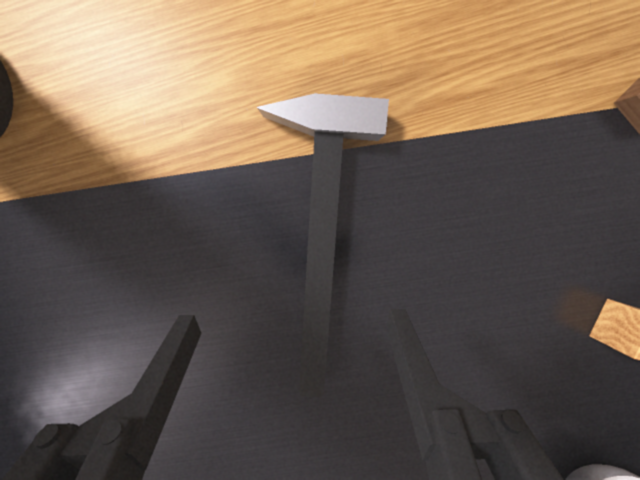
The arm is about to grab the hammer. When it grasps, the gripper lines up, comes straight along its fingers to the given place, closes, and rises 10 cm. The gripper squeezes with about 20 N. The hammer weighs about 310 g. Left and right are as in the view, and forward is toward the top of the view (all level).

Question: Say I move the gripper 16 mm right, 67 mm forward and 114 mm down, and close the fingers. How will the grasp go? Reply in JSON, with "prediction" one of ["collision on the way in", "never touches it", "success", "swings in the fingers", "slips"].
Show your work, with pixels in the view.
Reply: Open fingertips: [279, 169] and [373, 167]
Their height above the table: 7 mm
Way in: clear.
The fingers overlap it by 13 mm from their tips.
Width at the pads: 20 mm
Once gripped, the pads press on it head-on.
Weight: about 310 g
Center of mass: [331, 140]
The pads can hold that.
Answer: {"prediction": "success"}

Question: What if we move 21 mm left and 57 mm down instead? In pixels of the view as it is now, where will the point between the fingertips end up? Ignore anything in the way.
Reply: [265, 277]

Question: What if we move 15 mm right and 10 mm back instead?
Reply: [332, 347]
